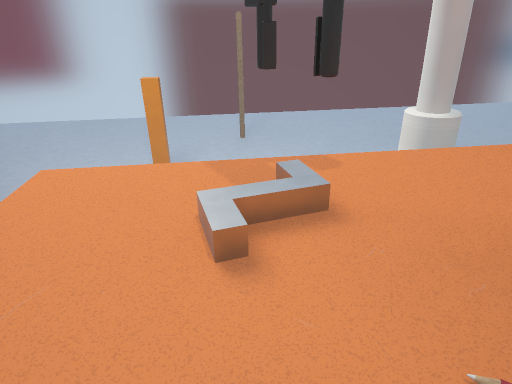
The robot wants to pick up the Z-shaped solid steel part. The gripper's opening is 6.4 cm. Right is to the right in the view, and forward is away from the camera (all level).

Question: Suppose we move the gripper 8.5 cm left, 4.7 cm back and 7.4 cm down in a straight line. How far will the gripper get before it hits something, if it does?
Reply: All the way
